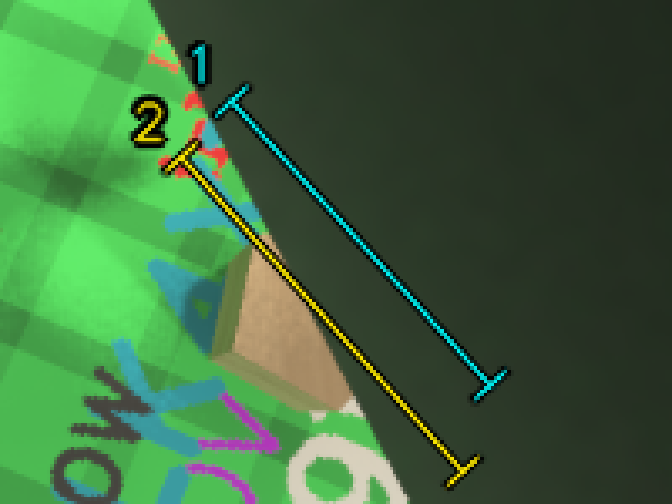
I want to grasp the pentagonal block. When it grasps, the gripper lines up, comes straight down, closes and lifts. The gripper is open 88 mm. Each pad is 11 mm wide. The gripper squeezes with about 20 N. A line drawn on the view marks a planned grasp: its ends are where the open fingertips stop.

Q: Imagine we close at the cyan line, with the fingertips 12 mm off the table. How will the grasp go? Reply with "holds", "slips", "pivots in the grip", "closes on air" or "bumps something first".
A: slips
